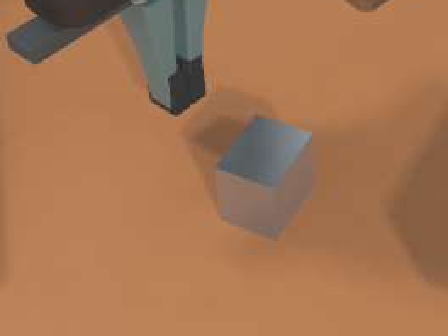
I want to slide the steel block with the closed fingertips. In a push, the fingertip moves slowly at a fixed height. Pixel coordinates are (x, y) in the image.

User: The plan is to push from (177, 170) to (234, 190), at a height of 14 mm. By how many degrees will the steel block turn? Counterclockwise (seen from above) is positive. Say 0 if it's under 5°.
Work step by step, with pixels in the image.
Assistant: In the image, it goes mostly right.
The center of mass is at (266, 177).
The push's line passes below the center of mass.
Pushing right, below the center of mass, turns it counterclockwise.
Answer: 31
